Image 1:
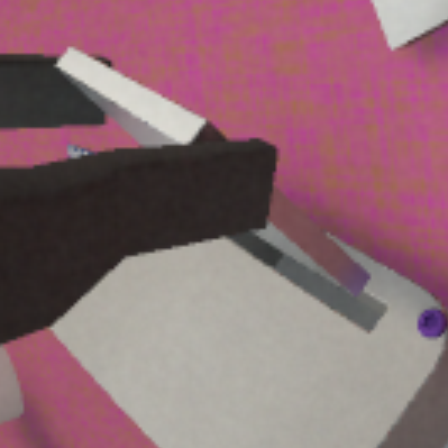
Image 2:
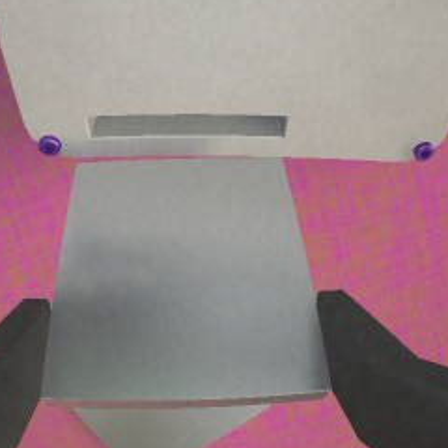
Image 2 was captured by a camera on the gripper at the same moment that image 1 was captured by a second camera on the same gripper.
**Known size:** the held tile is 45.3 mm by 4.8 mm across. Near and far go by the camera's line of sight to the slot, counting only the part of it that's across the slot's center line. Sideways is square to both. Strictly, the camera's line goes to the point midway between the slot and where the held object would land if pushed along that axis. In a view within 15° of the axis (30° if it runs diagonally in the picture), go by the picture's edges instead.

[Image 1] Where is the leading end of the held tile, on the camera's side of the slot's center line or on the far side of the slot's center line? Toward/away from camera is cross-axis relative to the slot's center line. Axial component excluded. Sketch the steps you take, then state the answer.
Image 1: leading end at (285, 240), slot at (299, 268)
Image 2: leading end at (179, 166), slot at (186, 126)
Let g be the gap along the axis, d the offset away from image 1's camera, and s the offset downward in image 1
s ≈ -2.4 mm
In image 1 it looks 6.0 mm out along the axis: 0.62 g + 0.78 d + 0.01 s = 6.0
In image 2 it looks -1.6 mm across the axis (right is positive): 0.99 d + 0.13 s = -1.6
Solving: g = 11.4 mm, d = -1.3 mm
=> Camera's side
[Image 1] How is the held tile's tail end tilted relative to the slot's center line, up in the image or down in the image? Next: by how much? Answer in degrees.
Down, 1°
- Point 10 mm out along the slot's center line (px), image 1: (277, 248)
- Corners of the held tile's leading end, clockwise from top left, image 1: (227, 190), (372, 276), (357, 298), (214, 208)
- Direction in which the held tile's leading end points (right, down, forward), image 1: [0.44, 0.60, 0.67]
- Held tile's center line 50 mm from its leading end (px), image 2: (185, 388)
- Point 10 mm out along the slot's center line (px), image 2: (186, 154)
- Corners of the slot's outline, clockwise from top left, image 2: (86, 118), (287, 117), (283, 137), (90, 138)
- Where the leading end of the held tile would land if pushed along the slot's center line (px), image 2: (180, 133)
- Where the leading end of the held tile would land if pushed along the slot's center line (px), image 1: (311, 263)
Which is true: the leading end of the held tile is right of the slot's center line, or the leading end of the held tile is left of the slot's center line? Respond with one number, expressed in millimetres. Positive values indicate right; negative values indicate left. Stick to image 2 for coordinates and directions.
-1.6
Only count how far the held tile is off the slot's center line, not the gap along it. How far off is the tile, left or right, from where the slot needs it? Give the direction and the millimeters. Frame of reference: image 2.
1.6 mm left
